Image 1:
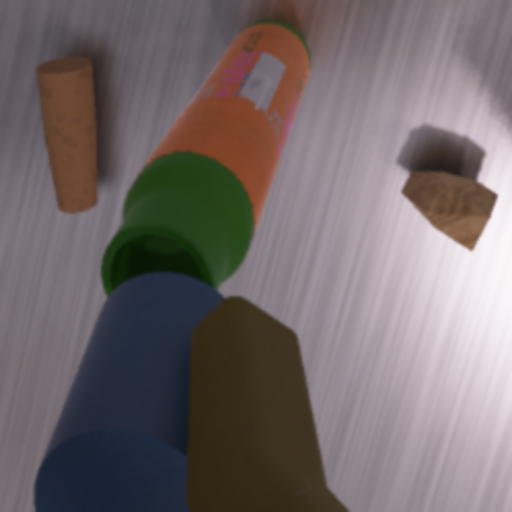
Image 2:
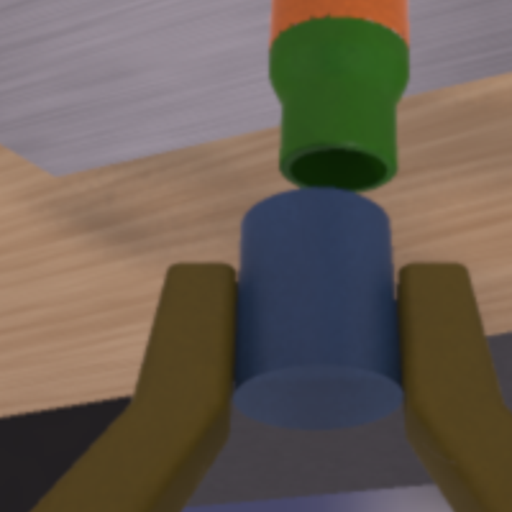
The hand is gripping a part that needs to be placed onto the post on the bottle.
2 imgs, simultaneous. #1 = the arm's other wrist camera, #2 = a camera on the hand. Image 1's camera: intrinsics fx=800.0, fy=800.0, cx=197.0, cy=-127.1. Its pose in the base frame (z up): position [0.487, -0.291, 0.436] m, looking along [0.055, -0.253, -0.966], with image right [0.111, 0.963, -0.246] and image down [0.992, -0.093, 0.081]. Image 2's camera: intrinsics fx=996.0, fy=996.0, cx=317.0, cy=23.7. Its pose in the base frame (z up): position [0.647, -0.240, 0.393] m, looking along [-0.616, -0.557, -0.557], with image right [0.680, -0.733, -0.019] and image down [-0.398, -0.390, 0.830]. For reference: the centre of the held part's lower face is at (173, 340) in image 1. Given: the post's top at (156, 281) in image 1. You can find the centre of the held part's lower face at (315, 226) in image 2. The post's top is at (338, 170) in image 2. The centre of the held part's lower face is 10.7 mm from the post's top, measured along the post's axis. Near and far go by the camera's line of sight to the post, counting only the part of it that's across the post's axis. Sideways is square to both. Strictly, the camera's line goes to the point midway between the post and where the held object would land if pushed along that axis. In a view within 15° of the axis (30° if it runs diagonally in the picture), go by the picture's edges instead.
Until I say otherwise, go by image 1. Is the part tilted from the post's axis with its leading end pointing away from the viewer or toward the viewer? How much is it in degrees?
4.2 degrees toward

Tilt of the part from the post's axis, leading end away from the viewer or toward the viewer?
toward
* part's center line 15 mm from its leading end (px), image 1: (147, 441)
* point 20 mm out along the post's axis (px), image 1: (107, 376)
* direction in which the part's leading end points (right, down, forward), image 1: [0.17, -0.20, 0.97]
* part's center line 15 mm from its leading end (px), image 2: (317, 332)
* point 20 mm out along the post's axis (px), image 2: (337, 306)
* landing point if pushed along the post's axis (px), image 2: (317, 156)
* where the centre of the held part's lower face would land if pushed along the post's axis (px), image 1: (193, 292)
